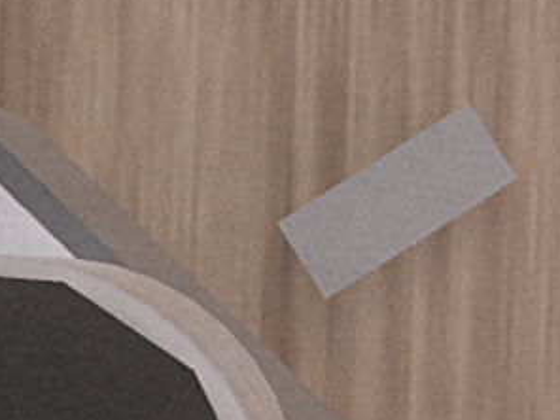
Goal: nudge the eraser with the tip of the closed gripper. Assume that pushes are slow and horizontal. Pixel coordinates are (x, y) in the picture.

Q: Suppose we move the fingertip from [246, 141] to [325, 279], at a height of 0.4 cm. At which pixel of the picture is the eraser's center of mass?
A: [397, 202]

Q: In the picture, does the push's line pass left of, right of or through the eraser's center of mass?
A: Left of it

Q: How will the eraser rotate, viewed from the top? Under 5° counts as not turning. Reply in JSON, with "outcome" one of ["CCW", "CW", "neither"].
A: {"outcome": "CCW"}
